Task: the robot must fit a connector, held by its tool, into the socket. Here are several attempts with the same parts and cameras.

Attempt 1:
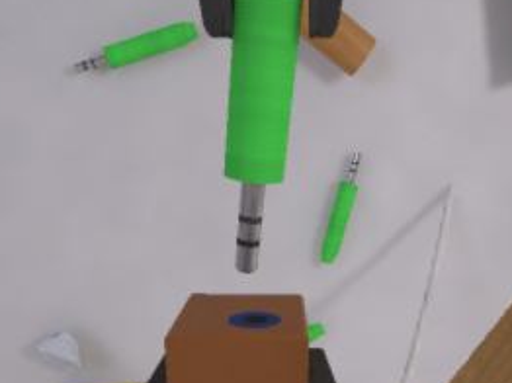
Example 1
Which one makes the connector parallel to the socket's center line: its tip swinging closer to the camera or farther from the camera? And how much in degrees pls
Closer, 7 degrees

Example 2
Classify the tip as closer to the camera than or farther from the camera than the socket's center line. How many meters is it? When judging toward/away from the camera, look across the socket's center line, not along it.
Farther, 0.0046 m

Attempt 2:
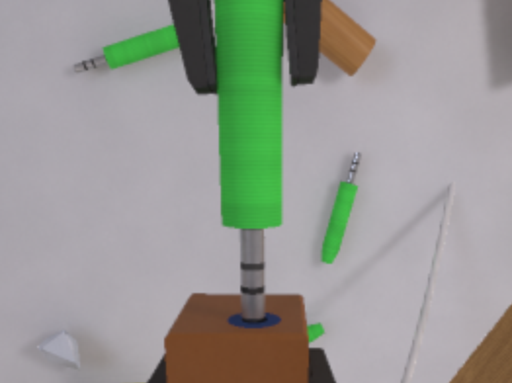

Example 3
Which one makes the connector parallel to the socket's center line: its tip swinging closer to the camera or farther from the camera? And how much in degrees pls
0 degrees

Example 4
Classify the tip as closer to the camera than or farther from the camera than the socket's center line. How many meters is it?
0.0000 m

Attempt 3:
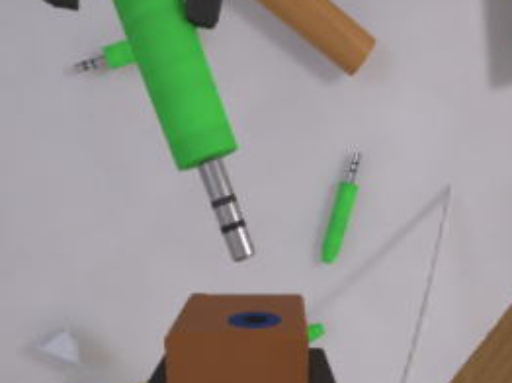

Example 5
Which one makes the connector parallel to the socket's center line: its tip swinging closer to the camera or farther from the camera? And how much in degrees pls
Farther, 8 degrees

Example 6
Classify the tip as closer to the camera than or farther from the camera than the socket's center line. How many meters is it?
Closer, 0.0031 m

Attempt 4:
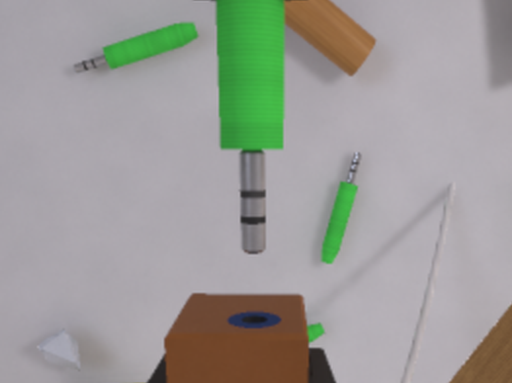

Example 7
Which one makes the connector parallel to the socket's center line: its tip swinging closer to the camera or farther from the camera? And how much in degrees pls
0 degrees

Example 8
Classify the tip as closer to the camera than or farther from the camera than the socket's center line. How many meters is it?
0.0000 m

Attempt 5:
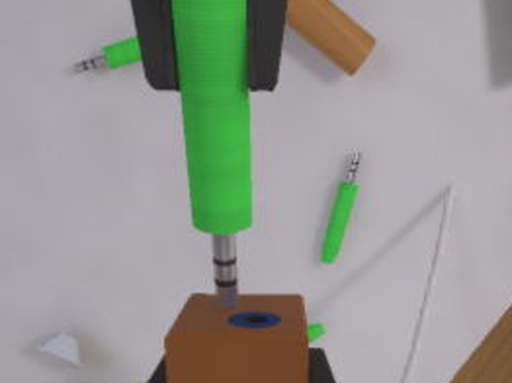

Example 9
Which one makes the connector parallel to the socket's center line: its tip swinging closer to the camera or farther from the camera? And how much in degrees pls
Closer, 16 degrees

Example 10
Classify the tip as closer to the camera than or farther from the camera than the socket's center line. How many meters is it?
Farther, 0.0049 m

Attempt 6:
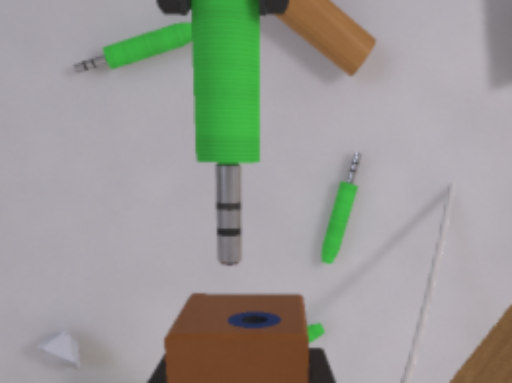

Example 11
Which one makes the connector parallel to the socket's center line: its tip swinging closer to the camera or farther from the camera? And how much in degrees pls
0 degrees

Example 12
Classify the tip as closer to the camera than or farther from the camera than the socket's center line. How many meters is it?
0.0000 m

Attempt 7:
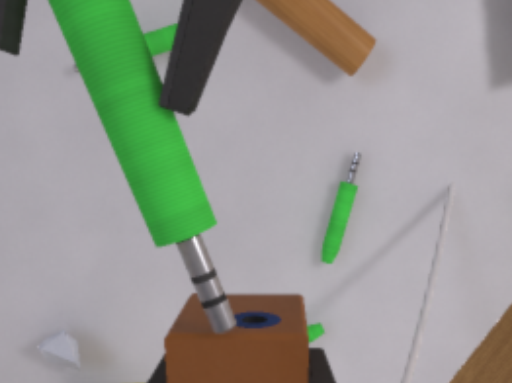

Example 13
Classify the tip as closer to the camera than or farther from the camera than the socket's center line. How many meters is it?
Closer, 0.0063 m

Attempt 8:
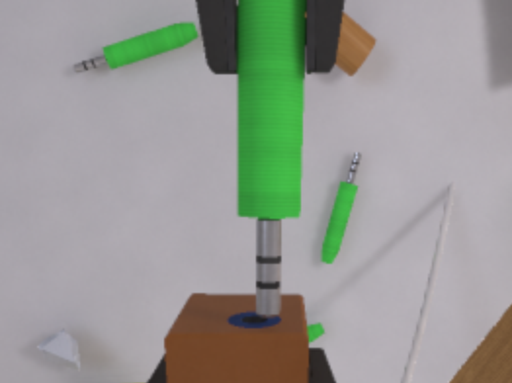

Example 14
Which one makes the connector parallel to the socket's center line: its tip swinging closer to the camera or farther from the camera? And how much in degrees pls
Farther, 4 degrees

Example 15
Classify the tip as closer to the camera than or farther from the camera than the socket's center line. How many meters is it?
Closer, 0.0033 m
